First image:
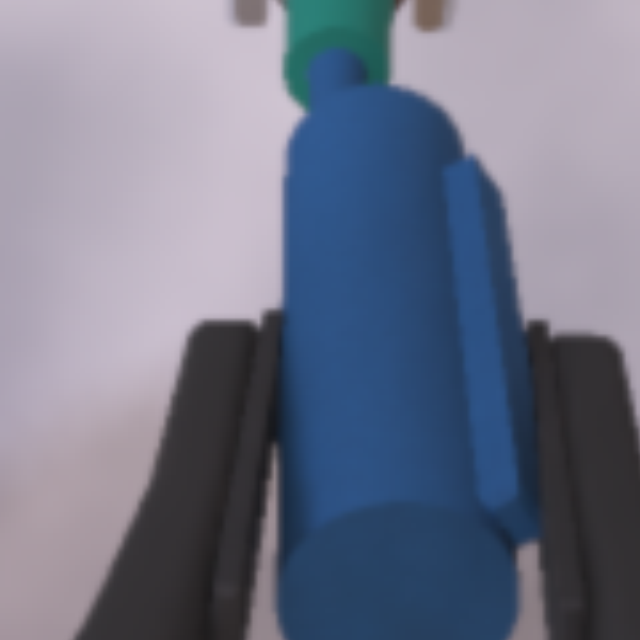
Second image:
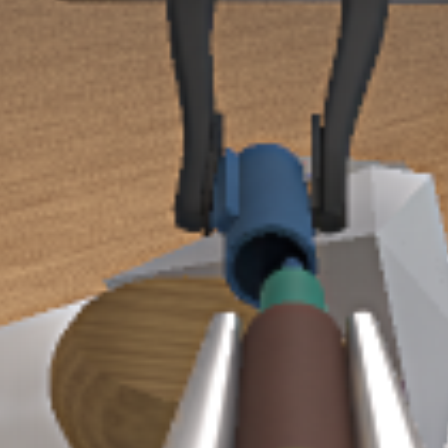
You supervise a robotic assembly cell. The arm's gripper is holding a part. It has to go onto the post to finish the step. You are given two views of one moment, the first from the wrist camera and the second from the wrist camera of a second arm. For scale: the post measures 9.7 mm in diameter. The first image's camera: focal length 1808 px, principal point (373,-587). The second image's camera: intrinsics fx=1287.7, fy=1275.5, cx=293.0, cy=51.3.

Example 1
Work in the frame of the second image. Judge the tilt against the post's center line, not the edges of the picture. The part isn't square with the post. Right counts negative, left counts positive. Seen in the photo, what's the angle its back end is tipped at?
2°

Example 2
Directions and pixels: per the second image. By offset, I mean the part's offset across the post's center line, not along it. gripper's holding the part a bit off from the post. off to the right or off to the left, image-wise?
to the left
